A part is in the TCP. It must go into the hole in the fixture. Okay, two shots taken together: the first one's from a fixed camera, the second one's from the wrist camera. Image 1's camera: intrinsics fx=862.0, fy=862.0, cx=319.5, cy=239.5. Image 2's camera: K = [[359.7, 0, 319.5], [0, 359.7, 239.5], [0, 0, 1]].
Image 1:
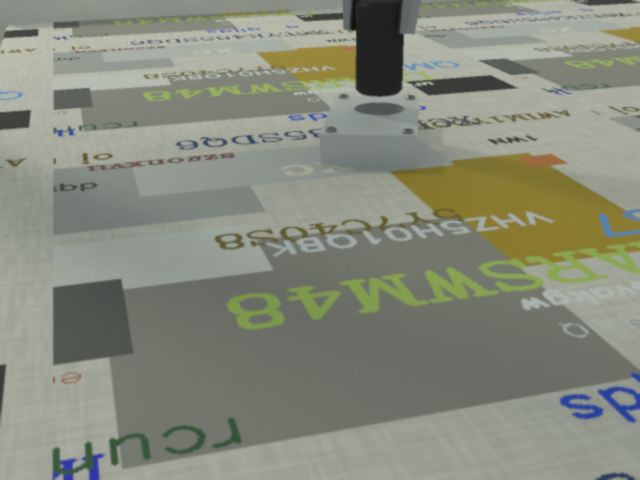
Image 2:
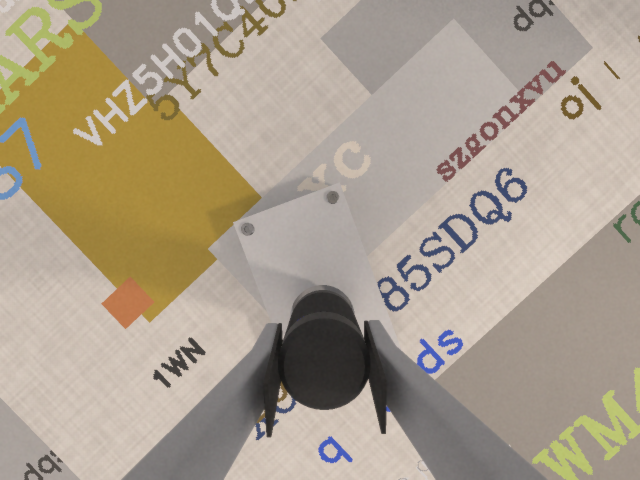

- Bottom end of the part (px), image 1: (378, 91)
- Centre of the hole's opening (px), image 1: (379, 108)
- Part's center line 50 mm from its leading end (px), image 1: (380, 6)
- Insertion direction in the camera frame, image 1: [0.01, 0.92, 0.39]
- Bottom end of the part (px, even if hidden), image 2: (322, 320)
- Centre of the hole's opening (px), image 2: (322, 317)
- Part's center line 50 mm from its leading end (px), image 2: (324, 362)
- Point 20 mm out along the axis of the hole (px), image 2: (322, 328)
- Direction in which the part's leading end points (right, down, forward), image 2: [0.00, -0.03, 1.00]
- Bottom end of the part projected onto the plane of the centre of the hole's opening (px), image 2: (322, 314)
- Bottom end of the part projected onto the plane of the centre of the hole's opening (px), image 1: (378, 109)
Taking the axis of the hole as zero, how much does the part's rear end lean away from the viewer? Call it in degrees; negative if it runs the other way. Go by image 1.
0
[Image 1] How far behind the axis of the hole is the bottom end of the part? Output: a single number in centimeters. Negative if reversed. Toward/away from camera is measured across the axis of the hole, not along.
-0.1
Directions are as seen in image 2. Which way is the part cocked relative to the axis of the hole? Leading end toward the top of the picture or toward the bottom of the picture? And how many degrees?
0°
